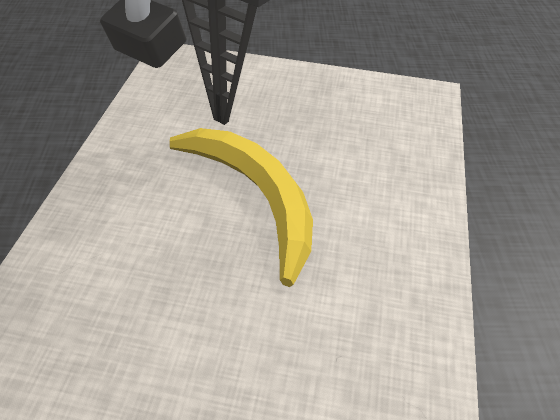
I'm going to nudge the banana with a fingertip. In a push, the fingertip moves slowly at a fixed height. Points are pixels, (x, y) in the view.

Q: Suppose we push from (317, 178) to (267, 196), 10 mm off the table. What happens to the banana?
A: It slides, and turns clockwise by about 20° (seen from above).
